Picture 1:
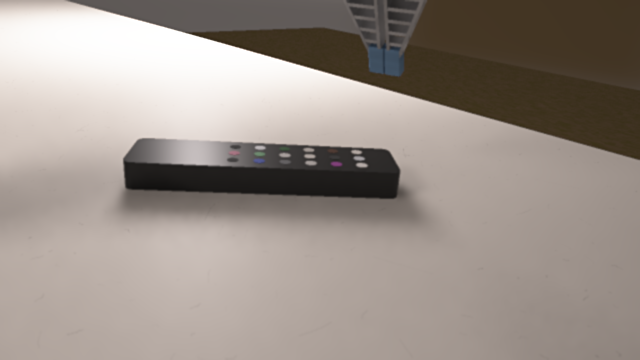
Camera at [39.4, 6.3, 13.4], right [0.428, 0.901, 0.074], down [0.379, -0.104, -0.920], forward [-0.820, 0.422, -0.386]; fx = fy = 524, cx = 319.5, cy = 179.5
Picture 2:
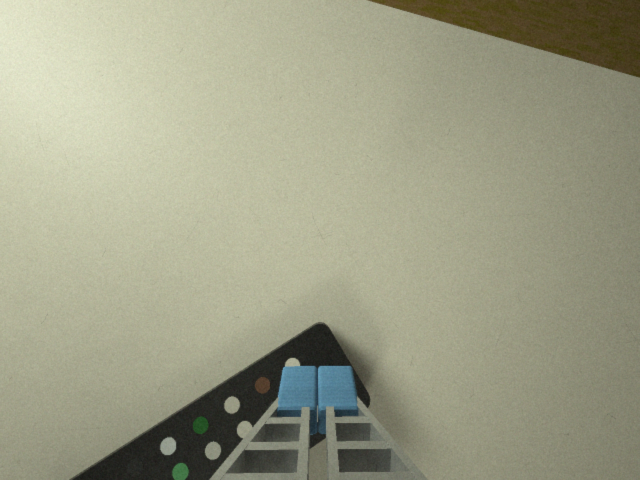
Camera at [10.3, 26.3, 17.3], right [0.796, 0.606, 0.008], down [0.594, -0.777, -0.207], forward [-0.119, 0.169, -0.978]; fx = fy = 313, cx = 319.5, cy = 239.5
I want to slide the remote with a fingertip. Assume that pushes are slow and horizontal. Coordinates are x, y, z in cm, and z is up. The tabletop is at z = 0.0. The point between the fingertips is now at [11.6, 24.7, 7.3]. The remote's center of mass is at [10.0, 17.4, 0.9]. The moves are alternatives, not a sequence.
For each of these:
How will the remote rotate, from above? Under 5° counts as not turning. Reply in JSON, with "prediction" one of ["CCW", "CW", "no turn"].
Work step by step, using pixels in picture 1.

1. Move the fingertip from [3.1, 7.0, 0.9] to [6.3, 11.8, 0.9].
Center of mass: [265, 167]
Path: [82, 145] to [165, 155]
The line of the push goes through the center of mass.
That leaves almost no lever to turn it.
Answer: {"prediction": "no turn"}

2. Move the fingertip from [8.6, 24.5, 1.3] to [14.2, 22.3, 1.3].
Center of mass: [265, 167]
Path: [352, 146] to [365, 179]
Looking along the push, its line passes 6.1 cm left of the center of mass.
Pushing on the left turns it clockwise.
Answer: {"prediction": "CW"}
